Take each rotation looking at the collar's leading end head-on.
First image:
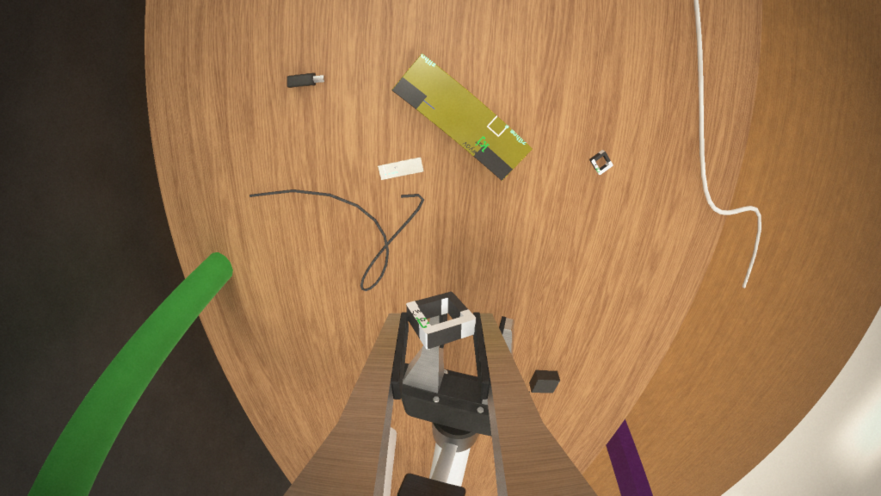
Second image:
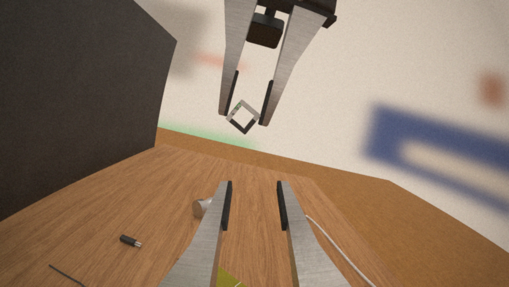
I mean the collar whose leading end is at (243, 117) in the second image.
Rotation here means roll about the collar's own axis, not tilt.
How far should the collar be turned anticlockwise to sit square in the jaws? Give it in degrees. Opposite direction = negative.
25.3

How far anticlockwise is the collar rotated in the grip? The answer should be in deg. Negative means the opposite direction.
-25.3
